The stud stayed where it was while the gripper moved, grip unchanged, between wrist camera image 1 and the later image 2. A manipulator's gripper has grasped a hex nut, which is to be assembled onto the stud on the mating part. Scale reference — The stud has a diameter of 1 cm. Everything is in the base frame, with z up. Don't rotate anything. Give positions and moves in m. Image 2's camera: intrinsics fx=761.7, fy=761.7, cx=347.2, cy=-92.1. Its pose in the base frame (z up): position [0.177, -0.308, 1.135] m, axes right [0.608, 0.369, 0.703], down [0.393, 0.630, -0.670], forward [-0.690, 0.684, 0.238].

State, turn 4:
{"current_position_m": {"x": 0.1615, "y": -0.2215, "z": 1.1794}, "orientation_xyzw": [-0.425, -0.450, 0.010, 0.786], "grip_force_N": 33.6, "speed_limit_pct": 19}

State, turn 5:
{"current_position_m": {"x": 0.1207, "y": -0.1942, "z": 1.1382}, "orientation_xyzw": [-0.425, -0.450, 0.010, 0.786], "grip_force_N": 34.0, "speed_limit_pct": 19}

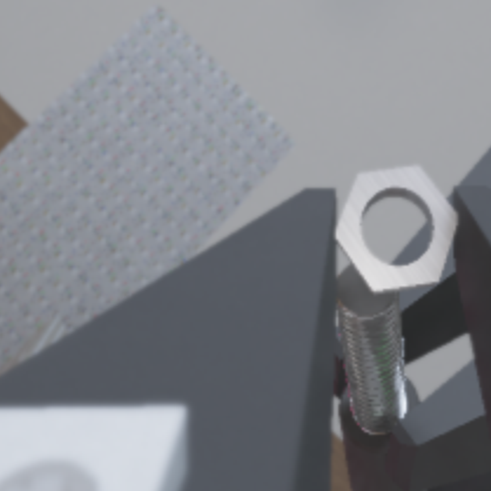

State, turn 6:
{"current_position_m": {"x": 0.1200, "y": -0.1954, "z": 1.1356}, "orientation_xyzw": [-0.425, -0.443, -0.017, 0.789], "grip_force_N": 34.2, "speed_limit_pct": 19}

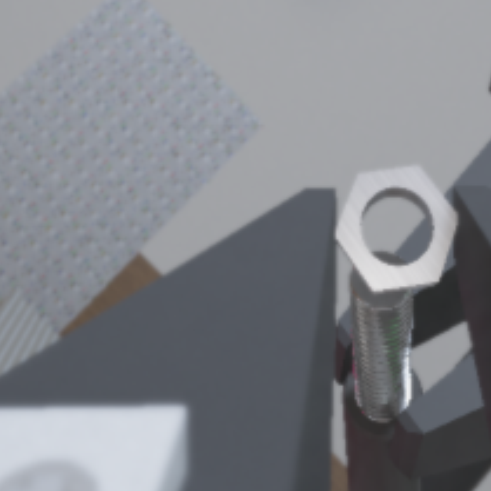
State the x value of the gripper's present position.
0.1200
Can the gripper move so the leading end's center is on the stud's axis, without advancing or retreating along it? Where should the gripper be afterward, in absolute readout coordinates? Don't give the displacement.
{"x": 0.1223, "y": -0.1974, "z": 1.1313}
